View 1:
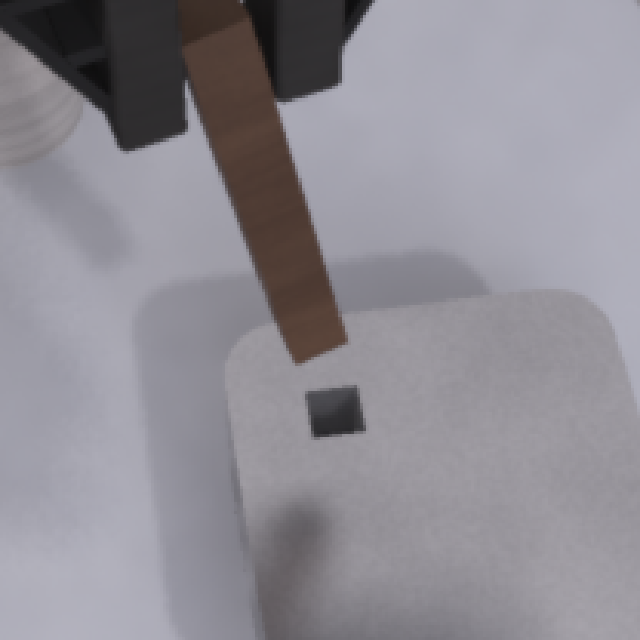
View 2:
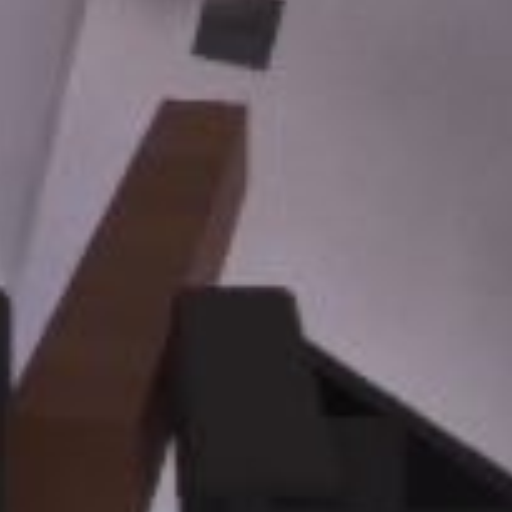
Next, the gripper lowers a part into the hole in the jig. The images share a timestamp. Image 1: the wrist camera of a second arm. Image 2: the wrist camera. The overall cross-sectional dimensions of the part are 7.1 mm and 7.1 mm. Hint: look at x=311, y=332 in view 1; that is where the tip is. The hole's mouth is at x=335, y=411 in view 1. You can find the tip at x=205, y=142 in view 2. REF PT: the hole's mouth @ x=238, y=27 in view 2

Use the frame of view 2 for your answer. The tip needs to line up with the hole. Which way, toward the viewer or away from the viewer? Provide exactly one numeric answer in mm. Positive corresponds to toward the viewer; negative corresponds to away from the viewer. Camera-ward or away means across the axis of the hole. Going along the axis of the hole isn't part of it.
1.0

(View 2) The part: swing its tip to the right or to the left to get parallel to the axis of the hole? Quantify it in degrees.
Left, 10°

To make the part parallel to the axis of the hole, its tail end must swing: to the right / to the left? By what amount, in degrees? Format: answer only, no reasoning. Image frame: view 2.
Right, 10°

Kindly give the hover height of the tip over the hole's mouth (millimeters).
26.6 mm

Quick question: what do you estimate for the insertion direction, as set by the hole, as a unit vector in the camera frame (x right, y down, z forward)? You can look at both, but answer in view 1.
[-0.02, 0.50, 0.87]

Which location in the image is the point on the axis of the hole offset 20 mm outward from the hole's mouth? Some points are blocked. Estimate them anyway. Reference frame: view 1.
x=339, y=334

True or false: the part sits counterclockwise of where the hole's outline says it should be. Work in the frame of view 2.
True.

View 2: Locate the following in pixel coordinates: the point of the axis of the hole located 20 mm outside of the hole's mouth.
x=257, y=91

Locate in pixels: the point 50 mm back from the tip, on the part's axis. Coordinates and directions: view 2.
x=103, y=398

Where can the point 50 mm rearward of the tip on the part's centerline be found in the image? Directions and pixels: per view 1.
x=225, y=78

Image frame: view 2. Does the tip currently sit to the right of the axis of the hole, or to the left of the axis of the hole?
Left

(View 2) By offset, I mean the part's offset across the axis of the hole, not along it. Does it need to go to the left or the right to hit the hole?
right

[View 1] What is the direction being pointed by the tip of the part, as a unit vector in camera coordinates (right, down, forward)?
[0.16, 0.46, 0.87]

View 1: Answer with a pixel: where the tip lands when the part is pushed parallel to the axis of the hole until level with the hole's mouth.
x=308, y=435

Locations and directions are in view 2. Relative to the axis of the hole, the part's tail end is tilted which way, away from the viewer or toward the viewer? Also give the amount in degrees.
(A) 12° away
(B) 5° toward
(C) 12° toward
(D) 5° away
B

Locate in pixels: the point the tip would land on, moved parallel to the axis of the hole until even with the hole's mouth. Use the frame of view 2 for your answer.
x=187, y=49

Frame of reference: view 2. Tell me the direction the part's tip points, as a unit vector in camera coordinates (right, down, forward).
[0.19, -0.12, 0.97]

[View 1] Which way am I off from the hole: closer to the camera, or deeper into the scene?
Closer to the camera.

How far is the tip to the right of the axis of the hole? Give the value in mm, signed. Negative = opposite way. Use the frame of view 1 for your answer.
-3.5

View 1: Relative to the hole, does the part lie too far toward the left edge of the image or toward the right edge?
It lies too far toward the left edge.
